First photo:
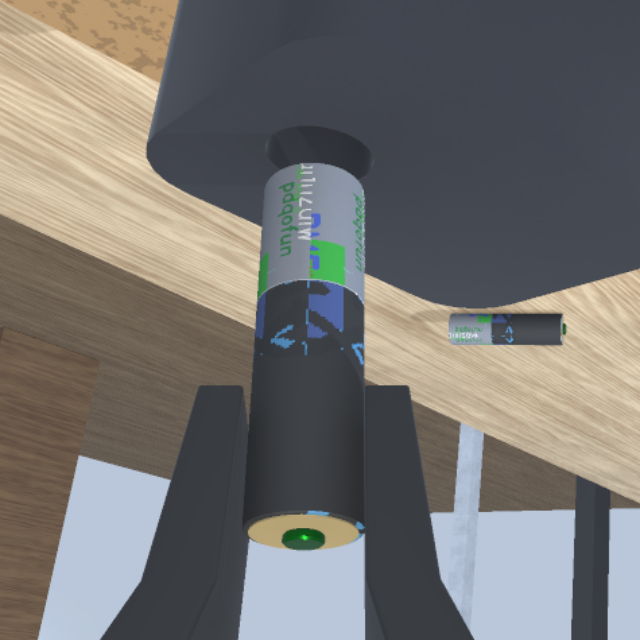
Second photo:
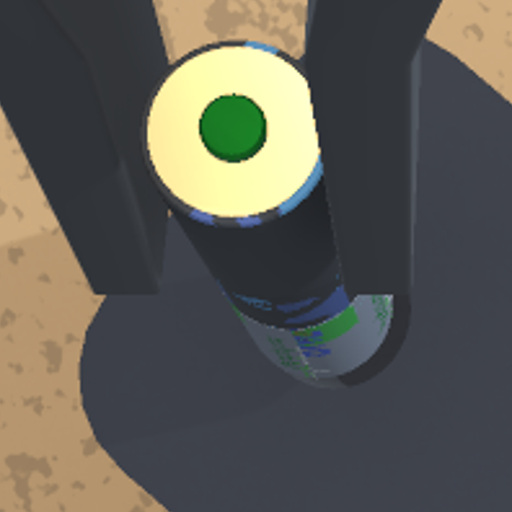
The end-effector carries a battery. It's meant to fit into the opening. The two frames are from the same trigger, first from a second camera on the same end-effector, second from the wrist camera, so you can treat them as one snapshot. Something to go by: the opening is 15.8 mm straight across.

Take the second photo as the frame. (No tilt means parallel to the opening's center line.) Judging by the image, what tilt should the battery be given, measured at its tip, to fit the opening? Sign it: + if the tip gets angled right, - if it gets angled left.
6.4°

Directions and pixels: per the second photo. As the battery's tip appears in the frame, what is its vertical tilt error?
Tip tilted down

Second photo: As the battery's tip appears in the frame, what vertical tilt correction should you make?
Tip tilted up
